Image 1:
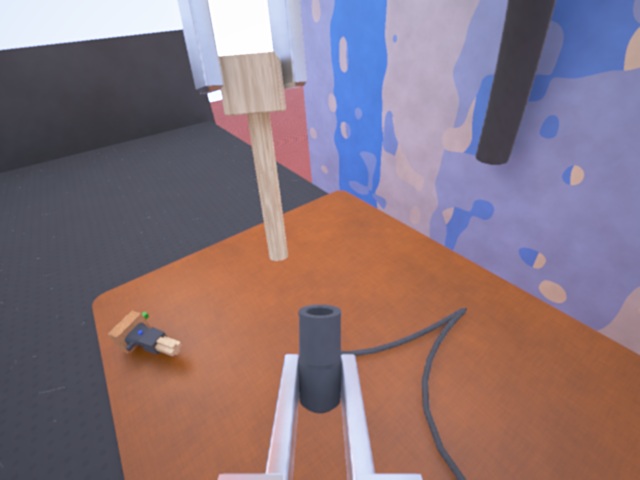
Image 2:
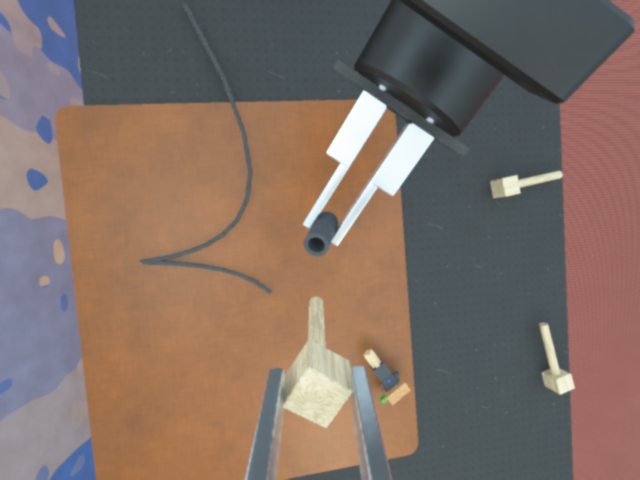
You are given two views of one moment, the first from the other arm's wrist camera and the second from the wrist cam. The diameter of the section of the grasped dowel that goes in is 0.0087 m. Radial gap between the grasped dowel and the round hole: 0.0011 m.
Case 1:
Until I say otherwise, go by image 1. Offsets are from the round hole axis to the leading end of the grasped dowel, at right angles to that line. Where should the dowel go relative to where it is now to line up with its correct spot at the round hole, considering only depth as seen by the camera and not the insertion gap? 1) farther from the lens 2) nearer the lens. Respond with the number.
2

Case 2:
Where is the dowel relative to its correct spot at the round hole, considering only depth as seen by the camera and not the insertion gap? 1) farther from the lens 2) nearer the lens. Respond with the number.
1

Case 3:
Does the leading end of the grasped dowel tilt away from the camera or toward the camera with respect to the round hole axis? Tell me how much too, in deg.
Away, 18 deg

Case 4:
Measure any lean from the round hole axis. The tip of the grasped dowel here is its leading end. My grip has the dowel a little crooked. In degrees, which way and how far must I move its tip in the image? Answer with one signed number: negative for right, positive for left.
6°

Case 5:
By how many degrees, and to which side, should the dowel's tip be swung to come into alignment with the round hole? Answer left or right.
6 degrees, left
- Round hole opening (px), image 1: [319, 310]
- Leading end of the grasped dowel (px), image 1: [278, 256]
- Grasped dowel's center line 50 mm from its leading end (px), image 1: [263, 147]
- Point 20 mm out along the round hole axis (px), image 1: [319, 260]
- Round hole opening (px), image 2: [316, 245]
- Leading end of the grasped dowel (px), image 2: [316, 302]
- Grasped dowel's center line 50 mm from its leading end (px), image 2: [316, 349]
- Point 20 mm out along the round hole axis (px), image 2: [308, 261]
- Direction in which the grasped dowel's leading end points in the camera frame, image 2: [-0.02, -0.25, 0.97]
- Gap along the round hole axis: 17.9 mm
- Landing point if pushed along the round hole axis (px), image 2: [321, 286]
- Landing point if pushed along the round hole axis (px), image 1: [279, 293]
